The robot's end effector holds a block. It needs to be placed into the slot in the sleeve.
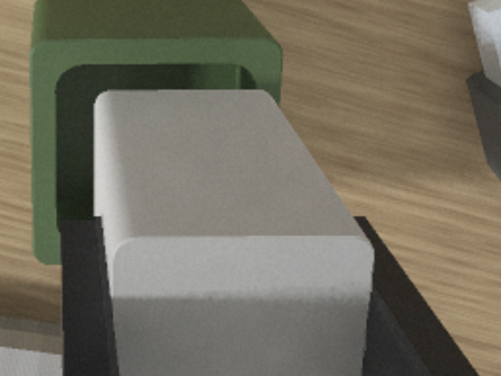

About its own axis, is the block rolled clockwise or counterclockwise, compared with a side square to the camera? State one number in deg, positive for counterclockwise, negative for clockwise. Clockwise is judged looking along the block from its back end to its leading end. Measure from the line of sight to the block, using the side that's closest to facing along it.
-18
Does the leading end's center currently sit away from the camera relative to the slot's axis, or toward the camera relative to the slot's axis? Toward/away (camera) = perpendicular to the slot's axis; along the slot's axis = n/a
Away
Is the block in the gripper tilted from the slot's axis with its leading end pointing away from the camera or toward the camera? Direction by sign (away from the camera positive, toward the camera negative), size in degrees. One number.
0
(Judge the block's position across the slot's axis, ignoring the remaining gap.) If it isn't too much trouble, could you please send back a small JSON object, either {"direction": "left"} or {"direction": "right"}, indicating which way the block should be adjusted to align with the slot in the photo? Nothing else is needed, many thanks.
{"direction": "left"}
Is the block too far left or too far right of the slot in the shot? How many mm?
Right, 3.3 mm
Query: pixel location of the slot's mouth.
[154, 156]
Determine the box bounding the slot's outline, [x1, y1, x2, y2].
[54, 62, 258, 245]
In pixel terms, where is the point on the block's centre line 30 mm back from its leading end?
[222, 301]
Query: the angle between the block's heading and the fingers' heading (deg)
1 deg
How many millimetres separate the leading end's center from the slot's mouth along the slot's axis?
2.0 mm
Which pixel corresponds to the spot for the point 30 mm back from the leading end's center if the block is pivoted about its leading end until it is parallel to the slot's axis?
[224, 301]
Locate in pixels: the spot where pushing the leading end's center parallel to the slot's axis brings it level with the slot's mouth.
[179, 164]
